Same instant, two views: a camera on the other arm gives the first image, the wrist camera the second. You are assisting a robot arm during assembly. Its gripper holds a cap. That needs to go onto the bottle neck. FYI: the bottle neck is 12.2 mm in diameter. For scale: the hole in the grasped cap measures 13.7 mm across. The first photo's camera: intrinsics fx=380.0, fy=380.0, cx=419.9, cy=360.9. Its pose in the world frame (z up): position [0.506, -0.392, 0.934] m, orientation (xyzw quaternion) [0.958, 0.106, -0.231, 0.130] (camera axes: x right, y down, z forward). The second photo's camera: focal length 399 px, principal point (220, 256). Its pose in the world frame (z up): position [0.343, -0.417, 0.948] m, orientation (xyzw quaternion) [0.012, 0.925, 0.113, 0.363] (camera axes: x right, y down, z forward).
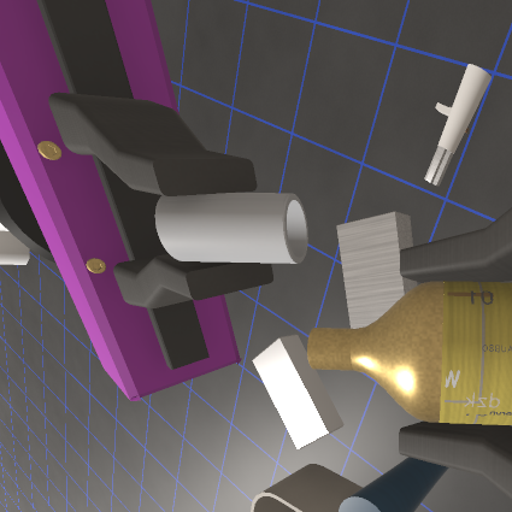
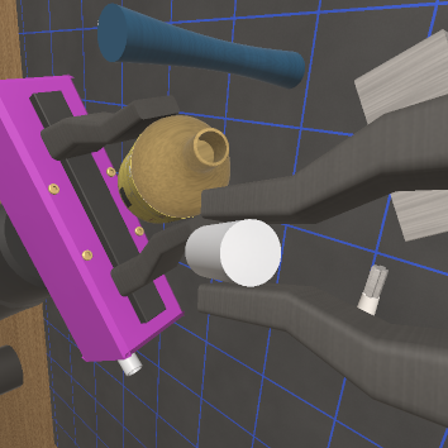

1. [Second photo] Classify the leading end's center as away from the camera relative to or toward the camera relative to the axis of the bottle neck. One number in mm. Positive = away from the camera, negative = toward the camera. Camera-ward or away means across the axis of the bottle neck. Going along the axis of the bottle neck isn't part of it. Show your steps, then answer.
The second photo: leading end at (210, 251), bottle neck at (211, 146)
The first photo: leading end at (297, 229), bottle neck at (314, 348)
Let g be the gap along the axis, d the offset away from the second photo's camera, and s the offset downward in the second photo
s ≈ 31.0 mm
In the second photo it looks -18.3 mm out along the axis: 0.41 g + 0.87 d - 0.27 s = -18.3
In the first photo it looks 4.7 mm out along the axis: 0.95 g - 0.31 d + 0.03 s = 4.7
Solving: g = 0.2 mm, d = -11.5 mm
So: -11.5
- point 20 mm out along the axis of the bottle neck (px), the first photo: (246, 346)
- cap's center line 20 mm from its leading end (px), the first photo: (219, 228)
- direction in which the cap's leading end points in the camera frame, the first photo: [1.00, 0.03, -0.04]
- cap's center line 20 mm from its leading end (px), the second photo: (234, 252)
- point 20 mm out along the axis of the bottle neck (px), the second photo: (237, 129)
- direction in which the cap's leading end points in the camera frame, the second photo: [-0.36, -0.02, 0.93]
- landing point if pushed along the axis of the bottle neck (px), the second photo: (209, 251)
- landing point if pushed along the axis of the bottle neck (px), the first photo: (297, 229)
